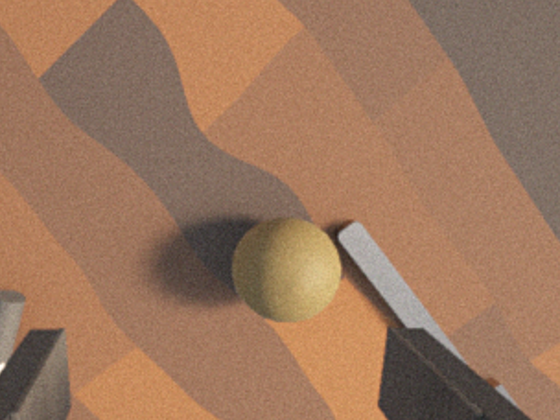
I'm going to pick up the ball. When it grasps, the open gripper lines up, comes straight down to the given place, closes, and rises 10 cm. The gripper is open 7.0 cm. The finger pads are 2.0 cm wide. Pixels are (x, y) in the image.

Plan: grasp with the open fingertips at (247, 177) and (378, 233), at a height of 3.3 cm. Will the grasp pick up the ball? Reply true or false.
false
